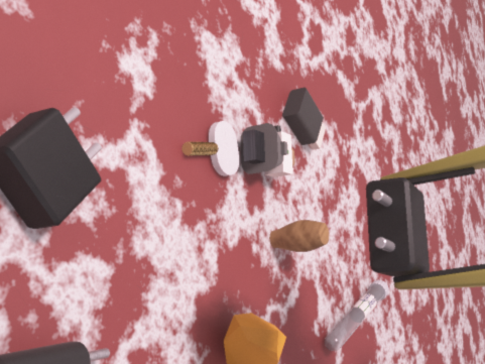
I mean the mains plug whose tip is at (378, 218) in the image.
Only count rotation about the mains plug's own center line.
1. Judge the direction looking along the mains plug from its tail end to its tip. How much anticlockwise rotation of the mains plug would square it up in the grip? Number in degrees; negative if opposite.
-5
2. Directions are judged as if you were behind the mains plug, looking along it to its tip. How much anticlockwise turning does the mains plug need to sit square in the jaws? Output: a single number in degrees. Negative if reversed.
-5
